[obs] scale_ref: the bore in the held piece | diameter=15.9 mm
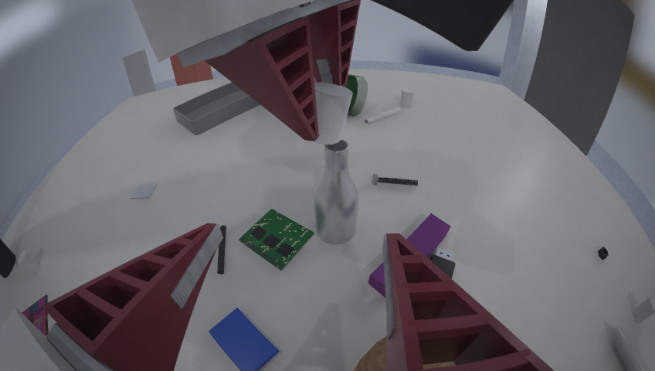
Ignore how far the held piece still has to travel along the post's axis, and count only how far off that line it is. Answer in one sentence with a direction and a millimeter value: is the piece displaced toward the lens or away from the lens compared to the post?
It is displaced 7.6 mm toward the lens.
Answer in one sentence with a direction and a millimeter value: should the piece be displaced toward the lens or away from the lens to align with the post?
It should be displaced 7.6 mm away from the lens.
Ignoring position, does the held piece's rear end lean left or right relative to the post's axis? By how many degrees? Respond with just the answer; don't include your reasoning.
Right, 12 degrees
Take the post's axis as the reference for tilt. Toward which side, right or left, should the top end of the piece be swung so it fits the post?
left
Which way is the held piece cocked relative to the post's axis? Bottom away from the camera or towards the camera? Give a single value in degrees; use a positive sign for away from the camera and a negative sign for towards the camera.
-3
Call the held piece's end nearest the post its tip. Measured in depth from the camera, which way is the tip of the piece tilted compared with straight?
Toward the camera
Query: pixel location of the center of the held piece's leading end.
(322, 135)
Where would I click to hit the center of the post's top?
(336, 145)
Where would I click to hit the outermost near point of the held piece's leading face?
(322, 144)
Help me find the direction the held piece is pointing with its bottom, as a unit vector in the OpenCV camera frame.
[-0.21, 0.76, 0.62]
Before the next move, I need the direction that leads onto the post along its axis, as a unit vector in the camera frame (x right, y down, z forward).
[0.01, 0.74, 0.67]
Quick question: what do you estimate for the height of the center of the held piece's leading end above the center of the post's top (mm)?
11.5 mm
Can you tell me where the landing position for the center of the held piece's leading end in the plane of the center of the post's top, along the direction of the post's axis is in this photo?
(323, 152)
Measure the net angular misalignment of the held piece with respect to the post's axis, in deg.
13 degrees
